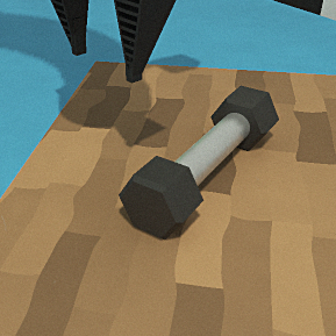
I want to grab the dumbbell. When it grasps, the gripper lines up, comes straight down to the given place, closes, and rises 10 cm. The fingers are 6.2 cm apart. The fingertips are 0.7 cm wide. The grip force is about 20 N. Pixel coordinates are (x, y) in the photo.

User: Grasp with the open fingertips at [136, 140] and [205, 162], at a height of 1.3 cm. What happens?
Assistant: A finger hits the dumbbell on the way in.
